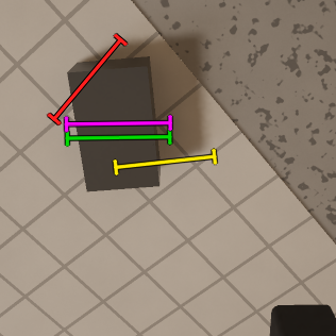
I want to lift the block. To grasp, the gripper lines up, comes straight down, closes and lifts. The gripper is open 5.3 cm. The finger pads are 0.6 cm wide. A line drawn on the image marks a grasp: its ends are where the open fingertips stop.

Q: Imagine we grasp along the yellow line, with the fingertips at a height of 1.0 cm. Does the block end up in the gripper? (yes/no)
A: no
